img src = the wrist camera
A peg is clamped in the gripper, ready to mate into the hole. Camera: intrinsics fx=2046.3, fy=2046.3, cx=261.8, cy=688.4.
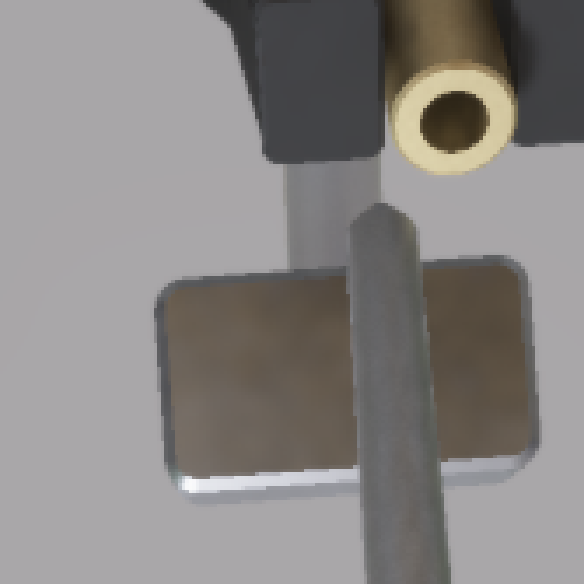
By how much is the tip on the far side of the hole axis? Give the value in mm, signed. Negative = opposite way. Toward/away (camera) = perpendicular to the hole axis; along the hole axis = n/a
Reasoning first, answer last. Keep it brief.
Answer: Tip at (380, 213), hole at (454, 122)
Gap along the axis ≈ 11.8 mm
Pushed straight in, it lands at (366, 122)
Its miss has a component of 18.7 px nearer to the camera
Scale that way ≈ 12.17 px/mm
Offset = 18.7 / 12.17 = 1.5 mm
=> -1.5

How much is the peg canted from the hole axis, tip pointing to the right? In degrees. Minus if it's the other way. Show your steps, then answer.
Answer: Tip at (380, 213)
30 mm back along its center line: (402, 509)
If it were straight, that would be at (424, 502)
The difference has a component of 22.3 px to the left
At about 17.22 px/mm, that's 22.3 / 17.22 = 1.3 mm
Its back end leans asin(1.3 / 30) = 2° that way, so its tip points to the right
=> 2

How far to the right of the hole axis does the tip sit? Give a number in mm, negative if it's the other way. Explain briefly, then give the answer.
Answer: Tip at (380, 213), hole at (454, 122)
Gap along the axis ≈ 11.8 mm
Pushed straight in, it lands at (366, 122)
Its miss has a component of 86.8 px to the left
Scale that way ≈ 13.92 px/mm
Offset = 86.8 / 13.92 = 6.2 mm
=> -6.2

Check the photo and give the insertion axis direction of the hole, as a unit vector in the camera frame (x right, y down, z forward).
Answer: [-0.05, -0.72, 0.69]

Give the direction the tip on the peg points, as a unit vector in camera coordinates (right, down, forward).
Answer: [-0.01, -0.73, 0.68]
